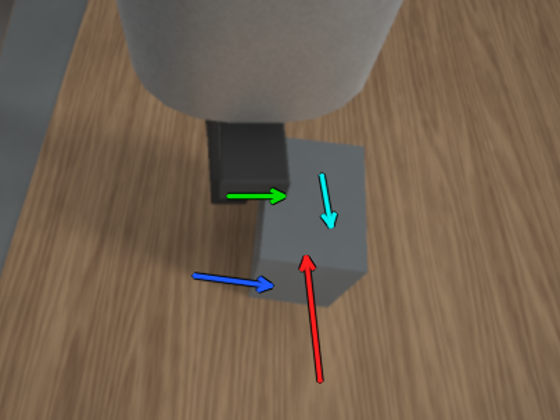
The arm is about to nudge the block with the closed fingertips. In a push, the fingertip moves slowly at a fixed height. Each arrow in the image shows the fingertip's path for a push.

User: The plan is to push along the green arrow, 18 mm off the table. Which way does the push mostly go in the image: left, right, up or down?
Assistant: right

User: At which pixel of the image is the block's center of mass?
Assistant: (301, 227)

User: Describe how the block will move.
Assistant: It slides, and turns clockwise by about 30° (seen from above).
